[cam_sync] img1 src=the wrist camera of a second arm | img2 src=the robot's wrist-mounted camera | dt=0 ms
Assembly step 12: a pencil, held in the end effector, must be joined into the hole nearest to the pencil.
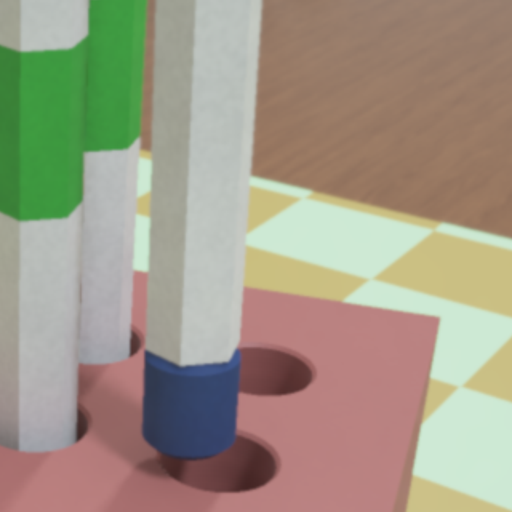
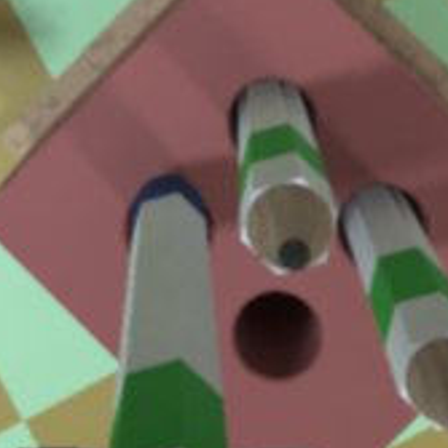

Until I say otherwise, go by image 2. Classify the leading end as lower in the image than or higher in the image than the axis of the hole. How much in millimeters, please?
Higher, 3.7 mm

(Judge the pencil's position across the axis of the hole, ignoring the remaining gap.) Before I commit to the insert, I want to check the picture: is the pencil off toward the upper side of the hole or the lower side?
It's off toward the upper side in the picture.

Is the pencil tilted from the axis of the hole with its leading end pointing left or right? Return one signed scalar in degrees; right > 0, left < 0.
-3

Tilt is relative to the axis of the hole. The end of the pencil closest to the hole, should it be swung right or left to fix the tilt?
It should be swung right.

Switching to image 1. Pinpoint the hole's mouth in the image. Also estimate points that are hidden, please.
(218, 458)

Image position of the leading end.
(188, 441)

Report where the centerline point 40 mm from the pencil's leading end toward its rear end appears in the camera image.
(206, 60)

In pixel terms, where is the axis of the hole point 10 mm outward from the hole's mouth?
(225, 376)

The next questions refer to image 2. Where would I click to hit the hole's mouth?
(168, 229)

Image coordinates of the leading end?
(168, 207)

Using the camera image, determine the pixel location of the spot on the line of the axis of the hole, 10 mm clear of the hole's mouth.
(164, 249)

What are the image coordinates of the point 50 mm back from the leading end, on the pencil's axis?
(167, 332)

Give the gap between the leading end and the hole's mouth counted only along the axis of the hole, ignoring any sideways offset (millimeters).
2.8 mm

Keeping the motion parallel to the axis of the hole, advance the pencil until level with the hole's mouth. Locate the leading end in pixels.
(169, 202)

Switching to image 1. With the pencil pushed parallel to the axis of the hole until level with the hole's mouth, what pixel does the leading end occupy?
(186, 464)

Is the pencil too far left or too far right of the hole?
left
